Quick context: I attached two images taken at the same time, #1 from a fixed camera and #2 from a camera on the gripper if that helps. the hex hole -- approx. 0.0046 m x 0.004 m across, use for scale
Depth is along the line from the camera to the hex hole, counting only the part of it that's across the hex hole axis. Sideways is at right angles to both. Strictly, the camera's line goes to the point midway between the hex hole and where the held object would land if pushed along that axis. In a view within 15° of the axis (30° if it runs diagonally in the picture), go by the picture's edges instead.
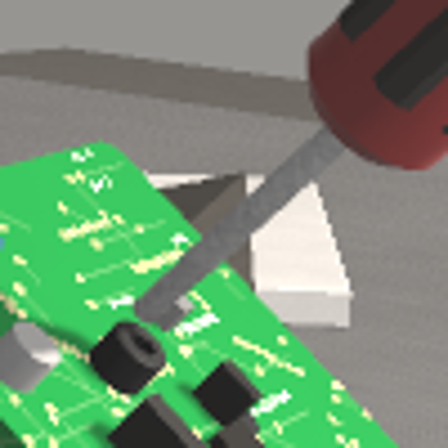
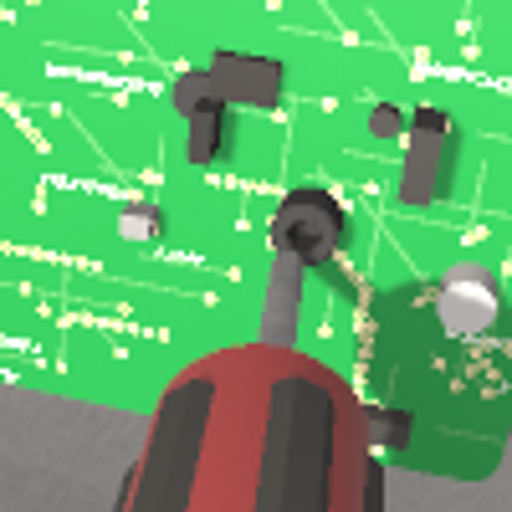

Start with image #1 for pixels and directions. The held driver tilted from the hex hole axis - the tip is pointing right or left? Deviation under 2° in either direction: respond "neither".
Left
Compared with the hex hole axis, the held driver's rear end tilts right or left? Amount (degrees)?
Right, 3°
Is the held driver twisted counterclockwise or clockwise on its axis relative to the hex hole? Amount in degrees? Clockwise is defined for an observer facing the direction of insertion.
Can't tell exactly from this view: somewhere between 2° clockwise and 34° counterclockwise. I'd look again from closer, or from another side.
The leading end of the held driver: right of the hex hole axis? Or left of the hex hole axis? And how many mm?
Left, 2.6 mm
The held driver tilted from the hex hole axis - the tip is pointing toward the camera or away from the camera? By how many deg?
Away, 6°
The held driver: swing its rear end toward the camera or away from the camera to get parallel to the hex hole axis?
Away
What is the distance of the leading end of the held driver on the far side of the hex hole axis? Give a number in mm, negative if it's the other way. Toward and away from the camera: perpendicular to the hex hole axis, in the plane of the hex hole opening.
1.6
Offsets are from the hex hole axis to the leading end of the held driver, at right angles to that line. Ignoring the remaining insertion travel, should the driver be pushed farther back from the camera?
No.
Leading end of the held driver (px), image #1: (142, 313)
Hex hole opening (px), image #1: (142, 342)
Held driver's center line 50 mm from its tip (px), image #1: (408, 71)
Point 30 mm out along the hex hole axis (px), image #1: (293, 186)
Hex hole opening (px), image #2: (303, 236)
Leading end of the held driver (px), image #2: (288, 263)
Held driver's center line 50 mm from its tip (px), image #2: (255, 478)
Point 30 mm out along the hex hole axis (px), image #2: (259, 358)
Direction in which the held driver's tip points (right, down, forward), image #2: [0.08, -0.42, 0.90]
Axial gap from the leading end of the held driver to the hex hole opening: 2.3 mm
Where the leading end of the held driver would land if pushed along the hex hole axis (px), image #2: (291, 255)
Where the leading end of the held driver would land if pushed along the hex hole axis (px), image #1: (131, 325)
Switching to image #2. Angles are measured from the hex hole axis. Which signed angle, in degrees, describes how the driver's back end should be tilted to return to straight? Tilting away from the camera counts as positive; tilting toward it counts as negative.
+5°
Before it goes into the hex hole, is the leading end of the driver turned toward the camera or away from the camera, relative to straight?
away
